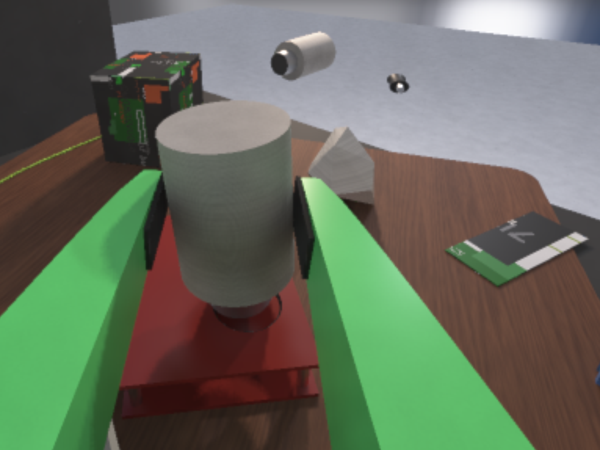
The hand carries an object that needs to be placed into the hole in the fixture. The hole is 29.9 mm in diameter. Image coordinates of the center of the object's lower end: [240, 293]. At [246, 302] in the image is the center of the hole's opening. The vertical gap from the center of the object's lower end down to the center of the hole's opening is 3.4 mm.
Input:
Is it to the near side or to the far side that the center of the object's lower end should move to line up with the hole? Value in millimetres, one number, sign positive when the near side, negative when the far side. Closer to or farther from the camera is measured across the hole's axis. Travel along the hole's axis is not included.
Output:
2.0

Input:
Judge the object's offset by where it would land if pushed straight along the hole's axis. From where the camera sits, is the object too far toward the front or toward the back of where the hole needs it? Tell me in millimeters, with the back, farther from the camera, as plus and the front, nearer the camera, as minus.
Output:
+2.0 mm
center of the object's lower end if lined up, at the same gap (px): [246, 297]

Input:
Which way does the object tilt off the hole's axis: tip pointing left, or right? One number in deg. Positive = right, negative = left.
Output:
4

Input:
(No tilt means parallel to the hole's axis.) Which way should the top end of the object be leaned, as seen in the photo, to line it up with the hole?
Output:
Right

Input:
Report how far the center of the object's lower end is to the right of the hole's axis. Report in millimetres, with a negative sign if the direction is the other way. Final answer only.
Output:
-2.9

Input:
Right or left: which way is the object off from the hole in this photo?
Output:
It's off to the left.
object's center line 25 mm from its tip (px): [235, 250]
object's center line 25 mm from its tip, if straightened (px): [239, 251]
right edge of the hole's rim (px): [279, 303]
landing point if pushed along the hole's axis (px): [240, 299]
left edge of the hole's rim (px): [214, 302]
